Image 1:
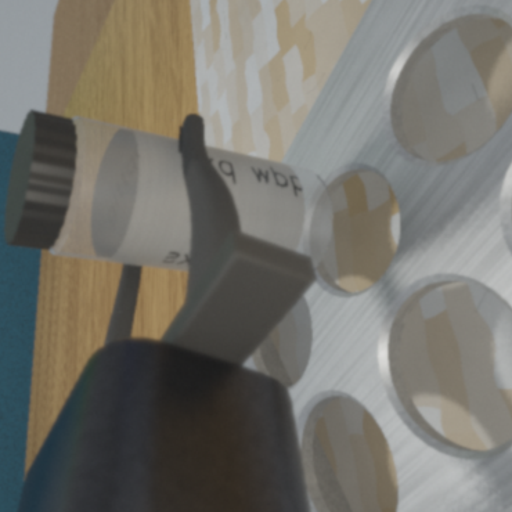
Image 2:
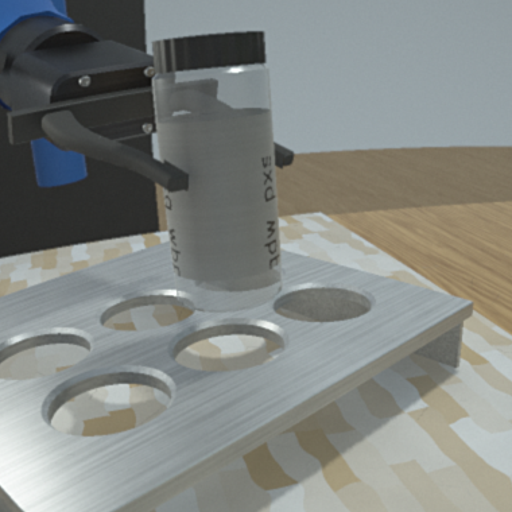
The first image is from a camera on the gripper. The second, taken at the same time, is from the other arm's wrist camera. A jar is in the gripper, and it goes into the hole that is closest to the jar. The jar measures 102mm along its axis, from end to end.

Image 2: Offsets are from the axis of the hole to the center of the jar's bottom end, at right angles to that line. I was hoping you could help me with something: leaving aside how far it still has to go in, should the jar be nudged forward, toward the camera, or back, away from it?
forward

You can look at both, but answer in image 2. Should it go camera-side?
Yes.

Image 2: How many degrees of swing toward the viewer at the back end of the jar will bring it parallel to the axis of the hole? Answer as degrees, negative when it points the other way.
0
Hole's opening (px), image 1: (345, 229)
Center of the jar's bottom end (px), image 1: (294, 225)
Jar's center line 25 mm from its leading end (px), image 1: (237, 215)
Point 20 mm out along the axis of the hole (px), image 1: (302, 222)
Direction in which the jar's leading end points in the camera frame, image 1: [0.92, 0.16, 0.36]
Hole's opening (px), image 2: (228, 342)
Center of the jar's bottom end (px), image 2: (230, 293)
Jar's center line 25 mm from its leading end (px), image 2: (224, 234)
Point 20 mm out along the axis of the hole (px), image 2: (224, 297)
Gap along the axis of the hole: 21.4 mm
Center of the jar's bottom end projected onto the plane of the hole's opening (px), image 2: (233, 340)
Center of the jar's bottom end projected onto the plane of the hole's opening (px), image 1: (341, 233)

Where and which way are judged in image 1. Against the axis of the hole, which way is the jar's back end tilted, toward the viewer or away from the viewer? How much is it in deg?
2° toward

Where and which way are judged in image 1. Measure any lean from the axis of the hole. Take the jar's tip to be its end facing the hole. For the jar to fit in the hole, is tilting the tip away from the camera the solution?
No
